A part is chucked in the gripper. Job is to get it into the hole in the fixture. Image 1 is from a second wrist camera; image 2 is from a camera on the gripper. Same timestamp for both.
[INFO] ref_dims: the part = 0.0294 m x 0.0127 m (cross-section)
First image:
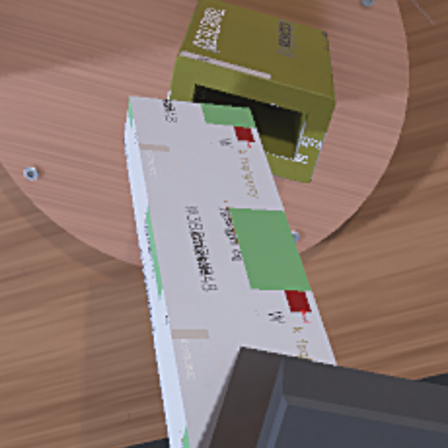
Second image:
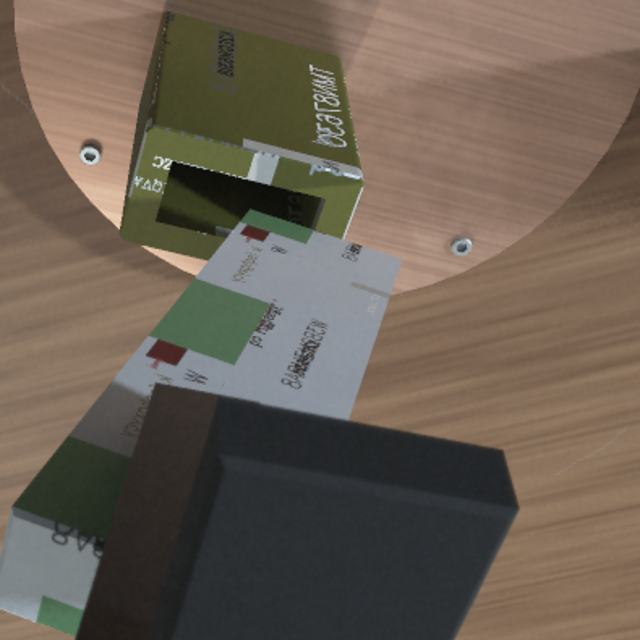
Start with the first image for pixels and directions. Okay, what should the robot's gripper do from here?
Swing the part's tail end 16° left and 9° closer to the camera, pivoting on its leading end. Shift the part 14.9 mm right and 1.2 mm farther from the camera. Then slide it straight in.
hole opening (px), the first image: (246, 123)
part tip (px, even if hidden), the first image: (186, 123)
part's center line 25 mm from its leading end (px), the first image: (201, 185)
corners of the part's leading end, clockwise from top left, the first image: (132, 97), (245, 108), (236, 147), (126, 137)
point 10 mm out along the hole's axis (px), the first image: (244, 138)
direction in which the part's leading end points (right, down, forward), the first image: [-0.23, -0.71, 0.66]
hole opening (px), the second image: (240, 210)
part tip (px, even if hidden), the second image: (316, 264)
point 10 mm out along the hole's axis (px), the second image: (240, 236)
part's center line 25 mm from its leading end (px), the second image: (291, 310)
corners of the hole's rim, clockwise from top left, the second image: (172, 160), (326, 199), (305, 257), (155, 221)
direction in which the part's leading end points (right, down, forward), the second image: [0.21, -0.35, 0.91]
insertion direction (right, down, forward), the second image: [-0.01, -0.56, 0.83]
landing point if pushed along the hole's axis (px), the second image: (313, 231)
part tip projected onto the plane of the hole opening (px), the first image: (191, 105)
